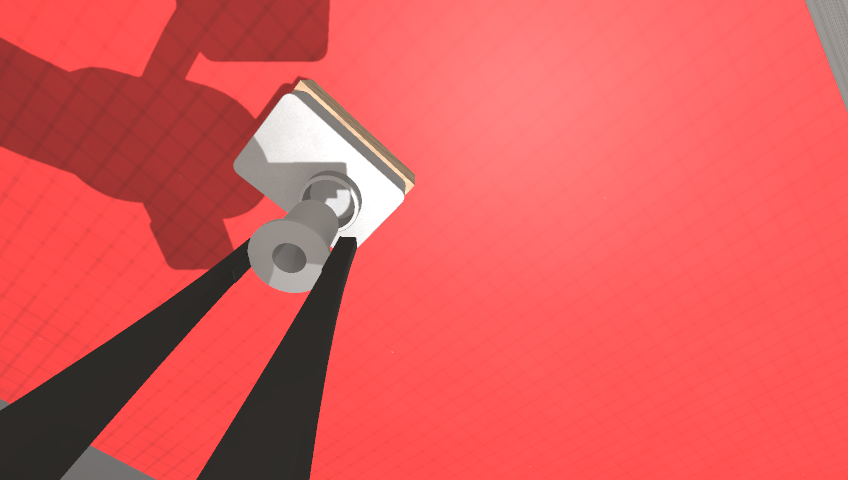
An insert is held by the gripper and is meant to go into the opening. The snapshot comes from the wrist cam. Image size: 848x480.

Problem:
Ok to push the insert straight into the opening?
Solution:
Yes. It's lined up and straight, so guide it straight in.

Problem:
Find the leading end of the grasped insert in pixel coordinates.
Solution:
(314, 223)

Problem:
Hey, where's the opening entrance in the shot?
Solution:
(328, 205)

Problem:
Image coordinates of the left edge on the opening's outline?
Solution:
(302, 205)

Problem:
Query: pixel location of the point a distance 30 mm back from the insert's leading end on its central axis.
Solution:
(291, 255)

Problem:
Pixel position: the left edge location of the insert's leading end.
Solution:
(289, 223)

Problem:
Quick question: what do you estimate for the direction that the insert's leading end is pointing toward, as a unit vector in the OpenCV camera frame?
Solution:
[-0.01, -0.42, 0.91]

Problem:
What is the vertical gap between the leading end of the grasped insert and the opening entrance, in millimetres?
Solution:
26 mm

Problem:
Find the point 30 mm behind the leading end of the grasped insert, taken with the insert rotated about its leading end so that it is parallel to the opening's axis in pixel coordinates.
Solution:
(291, 255)

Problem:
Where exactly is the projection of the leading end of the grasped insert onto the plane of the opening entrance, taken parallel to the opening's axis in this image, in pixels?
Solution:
(328, 202)
